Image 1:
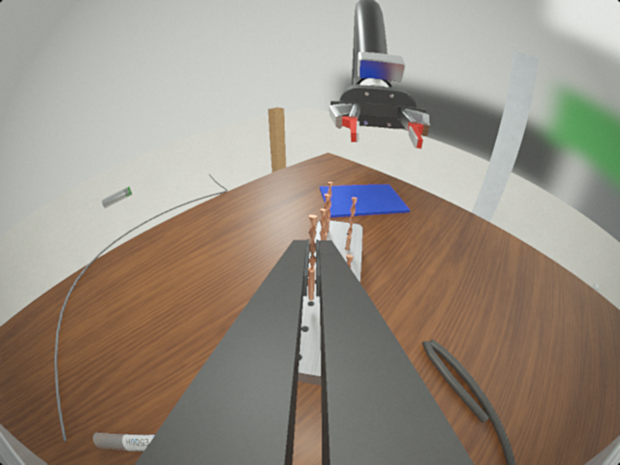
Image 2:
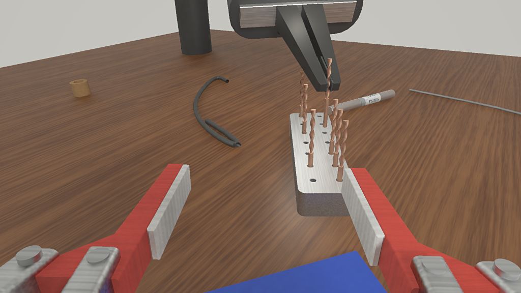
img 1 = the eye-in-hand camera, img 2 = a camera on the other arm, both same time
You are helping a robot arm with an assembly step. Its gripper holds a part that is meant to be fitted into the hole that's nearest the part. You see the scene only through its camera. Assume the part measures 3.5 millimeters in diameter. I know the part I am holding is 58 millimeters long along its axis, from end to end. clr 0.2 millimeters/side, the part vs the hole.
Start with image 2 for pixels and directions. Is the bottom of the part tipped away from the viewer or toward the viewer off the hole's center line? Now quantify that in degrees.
0°
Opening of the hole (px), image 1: (311, 303)
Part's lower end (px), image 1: (311, 298)
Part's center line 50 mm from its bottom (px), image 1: (312, 231)
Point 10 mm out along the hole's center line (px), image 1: (311, 293)
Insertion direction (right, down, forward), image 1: [-0.01, 0.78, 0.63]
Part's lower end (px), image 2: (324, 126)
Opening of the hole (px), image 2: (324, 132)
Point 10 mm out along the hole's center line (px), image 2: (325, 122)
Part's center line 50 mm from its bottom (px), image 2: (329, 69)
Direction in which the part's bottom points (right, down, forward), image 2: [0.03, 0.87, 0.49]
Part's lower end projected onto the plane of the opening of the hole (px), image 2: (324, 132)
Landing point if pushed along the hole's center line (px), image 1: (311, 303)
